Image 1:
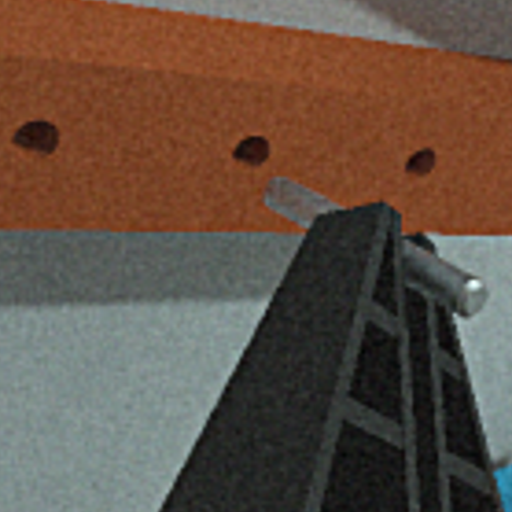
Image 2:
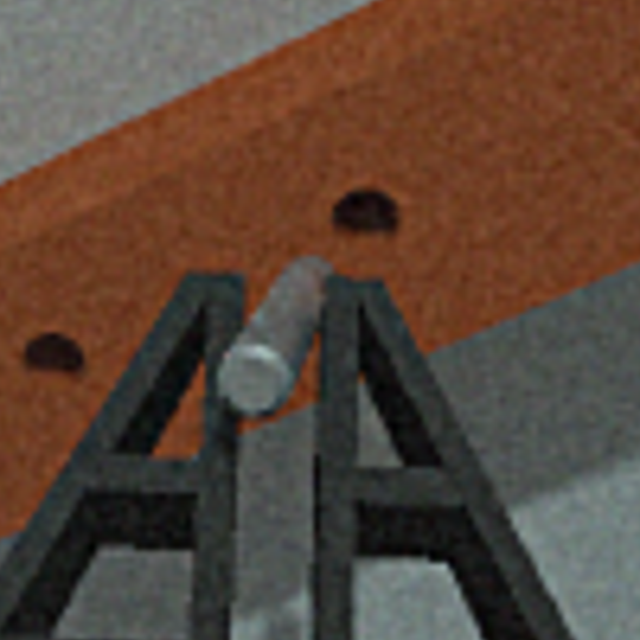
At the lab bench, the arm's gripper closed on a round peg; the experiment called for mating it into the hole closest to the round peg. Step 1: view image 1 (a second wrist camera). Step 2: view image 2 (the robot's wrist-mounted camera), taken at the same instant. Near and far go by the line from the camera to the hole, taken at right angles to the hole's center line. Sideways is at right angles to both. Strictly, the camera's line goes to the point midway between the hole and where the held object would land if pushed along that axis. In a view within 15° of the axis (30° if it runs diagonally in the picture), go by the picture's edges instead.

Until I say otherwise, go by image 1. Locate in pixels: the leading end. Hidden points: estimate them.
[274, 190]
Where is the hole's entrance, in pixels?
[251, 153]
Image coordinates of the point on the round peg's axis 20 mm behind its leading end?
[380, 248]
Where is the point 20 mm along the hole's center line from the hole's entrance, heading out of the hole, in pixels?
[319, 244]
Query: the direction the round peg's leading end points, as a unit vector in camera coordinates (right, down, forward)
[-0.63, -0.29, 0.72]
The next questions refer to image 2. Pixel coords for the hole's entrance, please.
[365, 220]
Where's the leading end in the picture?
[310, 282]
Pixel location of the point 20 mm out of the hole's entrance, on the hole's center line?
[359, 340]
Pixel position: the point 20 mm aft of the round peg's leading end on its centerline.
[281, 334]
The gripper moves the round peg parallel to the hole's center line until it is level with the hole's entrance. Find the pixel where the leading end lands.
[318, 214]
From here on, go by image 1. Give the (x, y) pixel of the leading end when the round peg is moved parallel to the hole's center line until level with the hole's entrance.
[235, 138]
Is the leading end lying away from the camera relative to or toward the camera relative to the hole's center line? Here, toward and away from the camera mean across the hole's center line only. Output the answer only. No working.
Toward
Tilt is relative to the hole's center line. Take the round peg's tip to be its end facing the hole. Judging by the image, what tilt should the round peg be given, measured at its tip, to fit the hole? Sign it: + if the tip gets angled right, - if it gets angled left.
15.7°
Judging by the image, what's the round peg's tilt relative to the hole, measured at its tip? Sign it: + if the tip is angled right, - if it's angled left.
-15.7°
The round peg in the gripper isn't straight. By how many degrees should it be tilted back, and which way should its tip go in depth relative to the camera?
6.5°, tip toward the camera
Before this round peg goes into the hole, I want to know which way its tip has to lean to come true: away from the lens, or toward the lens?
Toward the lens
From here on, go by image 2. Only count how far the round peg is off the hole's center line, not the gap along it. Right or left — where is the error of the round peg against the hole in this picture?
Left
